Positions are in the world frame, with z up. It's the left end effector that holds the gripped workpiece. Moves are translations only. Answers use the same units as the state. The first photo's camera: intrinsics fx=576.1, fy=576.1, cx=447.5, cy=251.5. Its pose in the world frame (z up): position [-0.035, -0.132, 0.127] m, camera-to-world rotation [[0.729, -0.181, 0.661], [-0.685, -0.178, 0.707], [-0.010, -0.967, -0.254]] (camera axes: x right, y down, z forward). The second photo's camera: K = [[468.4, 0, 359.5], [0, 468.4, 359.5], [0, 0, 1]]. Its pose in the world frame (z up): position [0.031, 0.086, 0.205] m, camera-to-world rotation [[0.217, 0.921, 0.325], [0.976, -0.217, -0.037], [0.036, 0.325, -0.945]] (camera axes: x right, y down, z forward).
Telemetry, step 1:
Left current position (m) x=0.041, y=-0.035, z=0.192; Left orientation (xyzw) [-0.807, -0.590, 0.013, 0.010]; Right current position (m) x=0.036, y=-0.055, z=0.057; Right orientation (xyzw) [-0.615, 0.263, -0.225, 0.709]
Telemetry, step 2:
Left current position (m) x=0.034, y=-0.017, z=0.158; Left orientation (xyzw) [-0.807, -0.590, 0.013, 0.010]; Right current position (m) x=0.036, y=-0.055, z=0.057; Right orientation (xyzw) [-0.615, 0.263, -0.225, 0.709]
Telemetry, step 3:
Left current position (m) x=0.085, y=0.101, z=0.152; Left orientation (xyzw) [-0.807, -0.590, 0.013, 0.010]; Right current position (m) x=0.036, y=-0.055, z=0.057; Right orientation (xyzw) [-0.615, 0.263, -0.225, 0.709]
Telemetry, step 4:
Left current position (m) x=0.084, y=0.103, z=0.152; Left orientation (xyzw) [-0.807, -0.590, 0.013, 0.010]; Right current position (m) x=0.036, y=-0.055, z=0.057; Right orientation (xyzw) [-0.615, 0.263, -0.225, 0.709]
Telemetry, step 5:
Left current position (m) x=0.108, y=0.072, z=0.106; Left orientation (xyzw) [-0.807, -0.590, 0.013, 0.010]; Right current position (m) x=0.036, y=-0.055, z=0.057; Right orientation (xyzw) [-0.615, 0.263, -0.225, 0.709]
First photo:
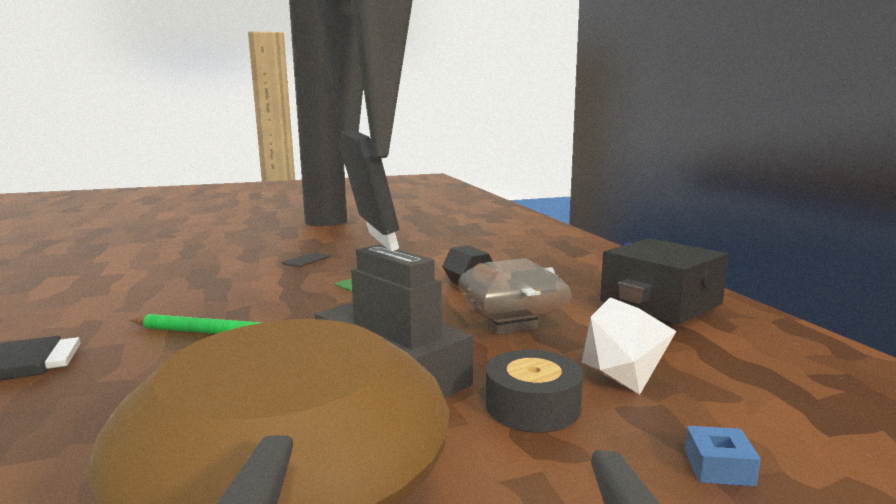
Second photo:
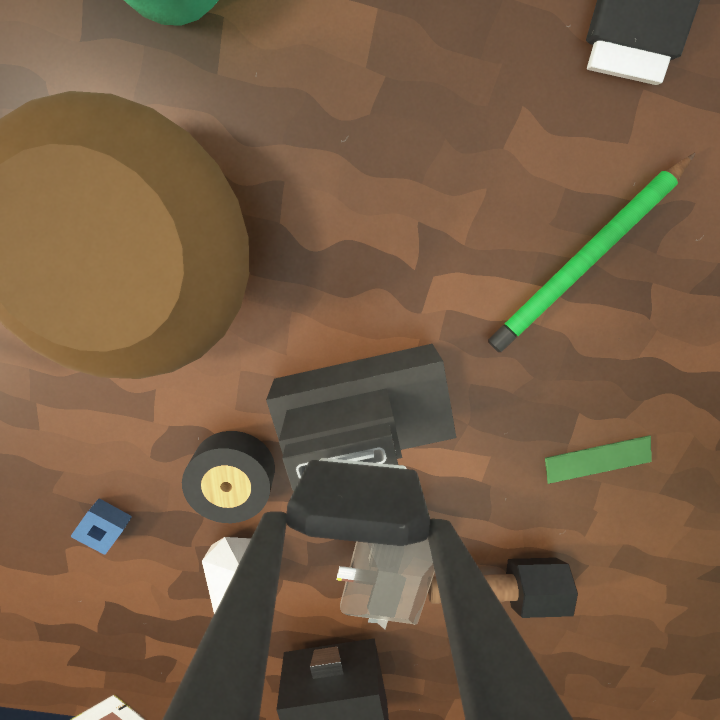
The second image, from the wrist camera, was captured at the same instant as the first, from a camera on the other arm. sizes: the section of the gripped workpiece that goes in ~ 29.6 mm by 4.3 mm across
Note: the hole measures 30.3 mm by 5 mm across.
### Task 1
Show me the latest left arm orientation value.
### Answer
[-0.807, -0.590, 0.013, 0.010]
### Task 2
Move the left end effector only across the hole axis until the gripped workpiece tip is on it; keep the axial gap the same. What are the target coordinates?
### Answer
x=0.108, y=0.065, z=0.106
